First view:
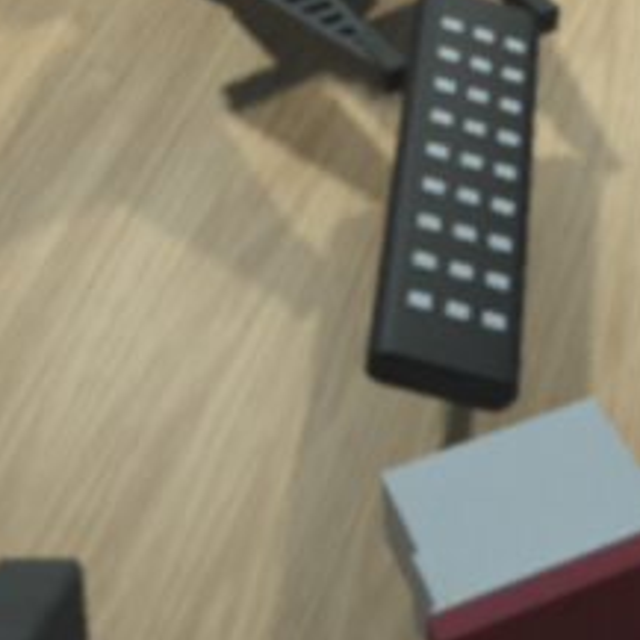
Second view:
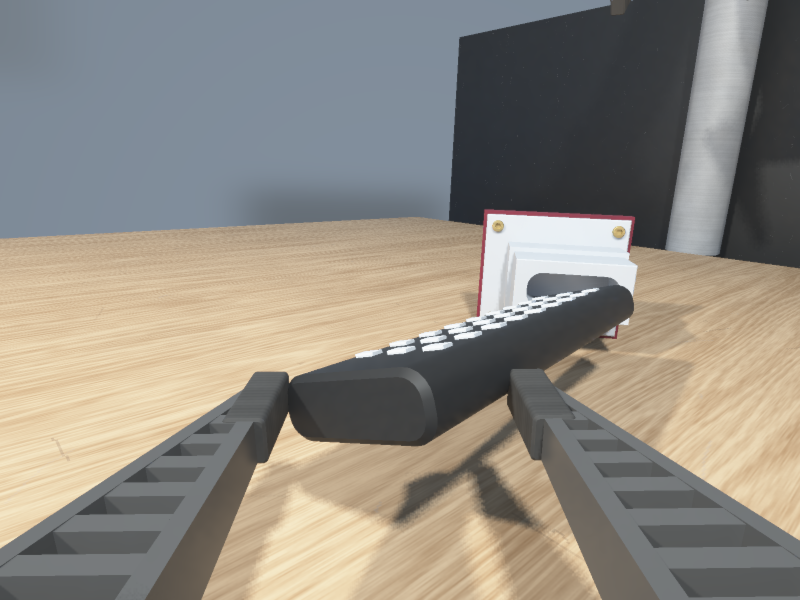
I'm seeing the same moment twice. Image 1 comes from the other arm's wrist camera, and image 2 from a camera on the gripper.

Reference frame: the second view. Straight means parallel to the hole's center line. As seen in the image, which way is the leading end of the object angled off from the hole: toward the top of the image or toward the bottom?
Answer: bottom
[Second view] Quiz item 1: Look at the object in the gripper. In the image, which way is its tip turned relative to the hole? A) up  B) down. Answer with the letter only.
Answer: B
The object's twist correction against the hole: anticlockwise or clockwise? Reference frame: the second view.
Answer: The twist correction is clockwise.
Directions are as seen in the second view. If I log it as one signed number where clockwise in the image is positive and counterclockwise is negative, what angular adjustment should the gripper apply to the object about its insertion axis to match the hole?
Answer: 18°
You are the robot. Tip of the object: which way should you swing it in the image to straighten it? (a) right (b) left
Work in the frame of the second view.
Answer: b
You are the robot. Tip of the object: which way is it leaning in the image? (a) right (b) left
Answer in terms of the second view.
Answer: a
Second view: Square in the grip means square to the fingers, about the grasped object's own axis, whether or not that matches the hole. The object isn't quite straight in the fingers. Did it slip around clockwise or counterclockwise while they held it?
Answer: It slipped around counterclockwise, 13 degrees.
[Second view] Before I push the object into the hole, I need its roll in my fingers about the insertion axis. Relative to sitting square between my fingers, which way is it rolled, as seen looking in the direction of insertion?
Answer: Counterclockwise
